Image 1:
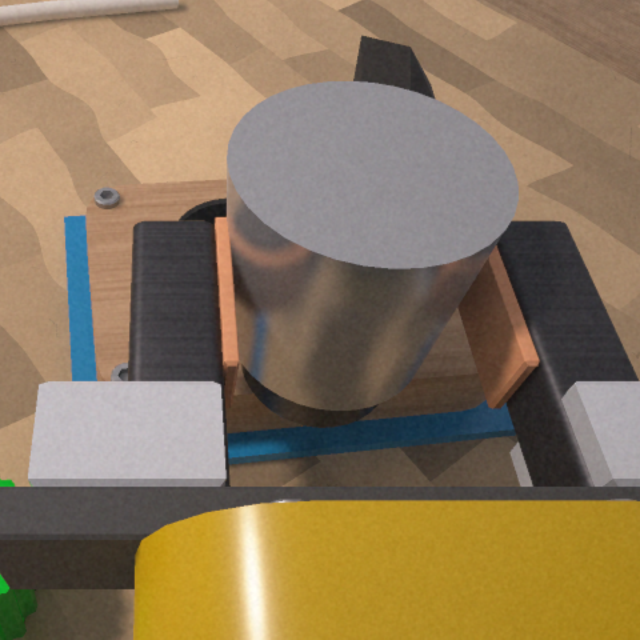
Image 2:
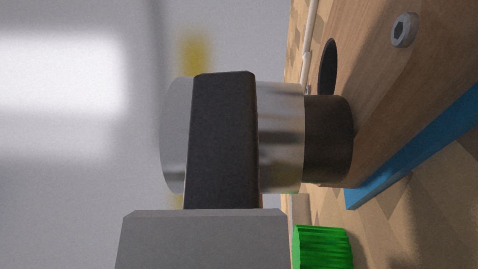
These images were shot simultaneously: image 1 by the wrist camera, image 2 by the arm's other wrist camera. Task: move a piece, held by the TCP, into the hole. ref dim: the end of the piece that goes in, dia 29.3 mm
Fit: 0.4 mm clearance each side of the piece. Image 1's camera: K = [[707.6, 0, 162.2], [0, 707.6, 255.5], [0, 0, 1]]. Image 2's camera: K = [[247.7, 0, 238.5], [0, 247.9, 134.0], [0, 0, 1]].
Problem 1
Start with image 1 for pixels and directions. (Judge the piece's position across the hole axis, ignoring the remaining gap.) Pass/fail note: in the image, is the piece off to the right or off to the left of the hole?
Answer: Off to the right

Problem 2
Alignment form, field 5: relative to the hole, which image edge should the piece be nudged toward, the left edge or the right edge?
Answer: Left edge

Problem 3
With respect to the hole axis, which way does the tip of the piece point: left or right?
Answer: right

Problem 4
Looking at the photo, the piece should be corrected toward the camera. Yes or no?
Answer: No

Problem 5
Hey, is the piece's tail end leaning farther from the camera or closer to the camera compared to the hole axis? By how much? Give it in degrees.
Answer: 0.9° closer

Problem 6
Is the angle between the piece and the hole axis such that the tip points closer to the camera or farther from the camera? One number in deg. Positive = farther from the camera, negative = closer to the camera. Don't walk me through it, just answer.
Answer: 0.9
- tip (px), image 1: [312, 365]
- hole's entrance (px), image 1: [238, 244]
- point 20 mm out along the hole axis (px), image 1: [249, 179]
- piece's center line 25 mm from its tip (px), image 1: [334, 285]
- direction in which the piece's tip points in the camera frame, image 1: [0.00, 0.67, 0.74]
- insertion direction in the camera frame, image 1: [-0.04, 0.68, 0.74]
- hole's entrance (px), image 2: [325, 77]
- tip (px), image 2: [339, 139]
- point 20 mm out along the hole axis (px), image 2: [278, 75]
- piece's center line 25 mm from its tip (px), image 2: [263, 137]
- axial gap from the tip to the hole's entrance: 1 mm
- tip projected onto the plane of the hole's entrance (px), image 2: [341, 139]
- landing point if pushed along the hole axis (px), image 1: [311, 367]

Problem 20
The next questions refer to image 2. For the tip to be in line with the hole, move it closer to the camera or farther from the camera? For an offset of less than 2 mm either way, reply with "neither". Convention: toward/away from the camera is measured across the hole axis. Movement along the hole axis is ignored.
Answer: farther
